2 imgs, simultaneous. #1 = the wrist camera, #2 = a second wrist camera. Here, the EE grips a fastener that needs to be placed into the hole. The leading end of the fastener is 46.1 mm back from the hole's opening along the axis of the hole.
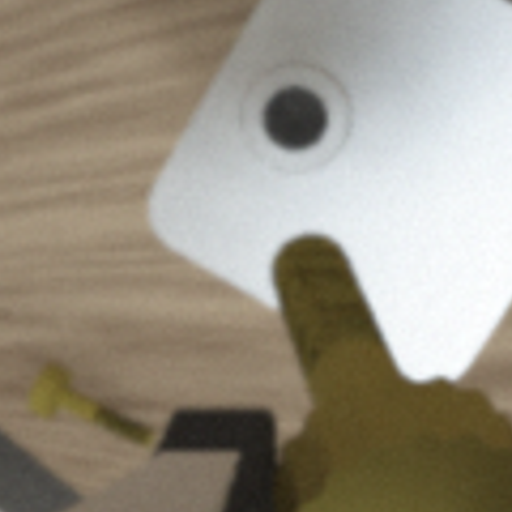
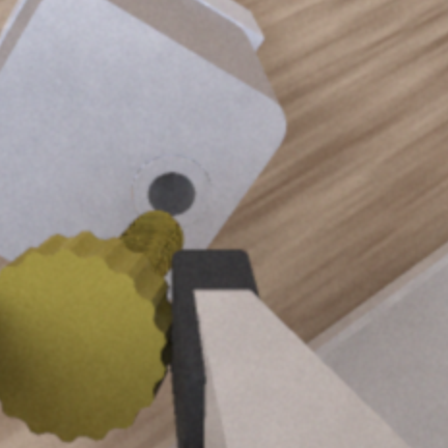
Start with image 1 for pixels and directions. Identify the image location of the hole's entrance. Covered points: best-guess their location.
(295, 118)
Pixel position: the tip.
(309, 267)
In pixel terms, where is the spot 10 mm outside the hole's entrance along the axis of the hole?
(289, 127)
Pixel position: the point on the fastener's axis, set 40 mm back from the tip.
(382, 451)
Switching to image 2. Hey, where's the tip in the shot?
(156, 238)
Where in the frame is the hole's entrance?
(171, 194)
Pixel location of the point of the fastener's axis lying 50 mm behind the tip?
(77, 334)
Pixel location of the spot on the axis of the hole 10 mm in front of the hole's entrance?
(174, 213)
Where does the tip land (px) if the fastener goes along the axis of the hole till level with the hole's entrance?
(148, 142)
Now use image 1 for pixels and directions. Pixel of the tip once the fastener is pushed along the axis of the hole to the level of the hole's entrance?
(328, 194)
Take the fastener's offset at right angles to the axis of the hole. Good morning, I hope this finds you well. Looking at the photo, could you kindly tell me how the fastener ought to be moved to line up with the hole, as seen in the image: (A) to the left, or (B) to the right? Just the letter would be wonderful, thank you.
A
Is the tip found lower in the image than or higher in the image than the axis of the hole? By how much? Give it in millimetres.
Lower, 12.1 mm
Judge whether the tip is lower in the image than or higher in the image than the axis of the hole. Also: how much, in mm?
Lower, 12.1 mm
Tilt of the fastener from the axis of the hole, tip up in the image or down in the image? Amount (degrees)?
Up, 12°
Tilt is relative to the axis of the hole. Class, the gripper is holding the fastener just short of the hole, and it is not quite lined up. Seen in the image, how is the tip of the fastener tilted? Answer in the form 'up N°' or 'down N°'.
up 12°
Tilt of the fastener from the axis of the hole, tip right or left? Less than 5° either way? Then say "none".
Left
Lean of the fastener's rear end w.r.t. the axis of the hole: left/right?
Right
